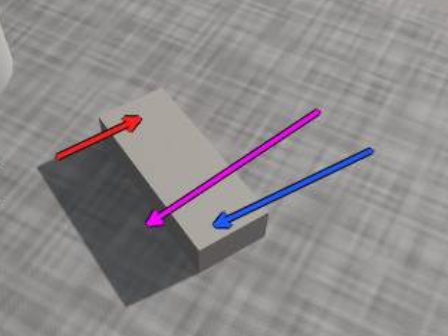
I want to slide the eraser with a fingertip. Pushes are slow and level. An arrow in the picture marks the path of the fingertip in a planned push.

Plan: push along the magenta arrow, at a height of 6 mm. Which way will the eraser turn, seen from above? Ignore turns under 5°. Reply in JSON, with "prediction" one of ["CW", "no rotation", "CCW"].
{"prediction": "CW"}
